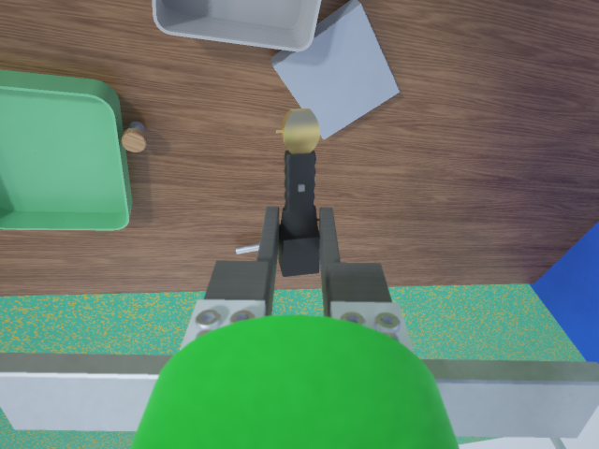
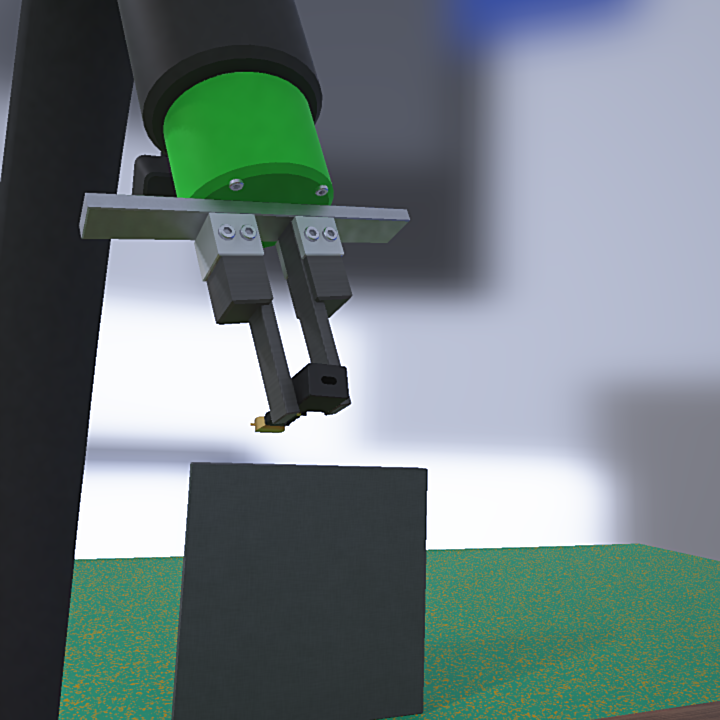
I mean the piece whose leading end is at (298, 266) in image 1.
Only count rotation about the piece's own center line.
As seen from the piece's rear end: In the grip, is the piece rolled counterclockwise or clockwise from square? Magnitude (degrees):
12° counterclockwise

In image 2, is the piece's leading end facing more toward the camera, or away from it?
Toward

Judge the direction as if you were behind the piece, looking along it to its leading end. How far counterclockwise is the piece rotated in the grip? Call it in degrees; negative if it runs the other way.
+12

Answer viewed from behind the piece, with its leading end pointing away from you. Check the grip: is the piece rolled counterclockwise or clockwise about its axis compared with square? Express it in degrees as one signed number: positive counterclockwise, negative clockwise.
+12

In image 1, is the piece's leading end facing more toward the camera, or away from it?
Away
